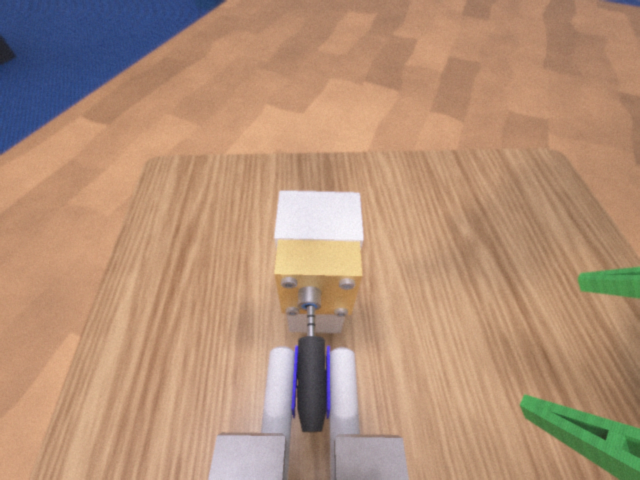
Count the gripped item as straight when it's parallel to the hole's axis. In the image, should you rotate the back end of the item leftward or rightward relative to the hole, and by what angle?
Leftward, 2°
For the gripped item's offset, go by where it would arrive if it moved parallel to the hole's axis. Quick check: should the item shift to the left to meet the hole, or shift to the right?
It should shift to the left.
